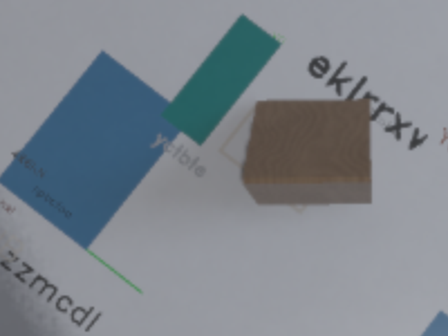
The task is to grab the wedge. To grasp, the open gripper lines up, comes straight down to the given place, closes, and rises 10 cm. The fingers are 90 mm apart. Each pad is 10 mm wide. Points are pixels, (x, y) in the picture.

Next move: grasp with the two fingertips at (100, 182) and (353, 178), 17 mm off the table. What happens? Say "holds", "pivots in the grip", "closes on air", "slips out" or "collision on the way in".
collision on the way in
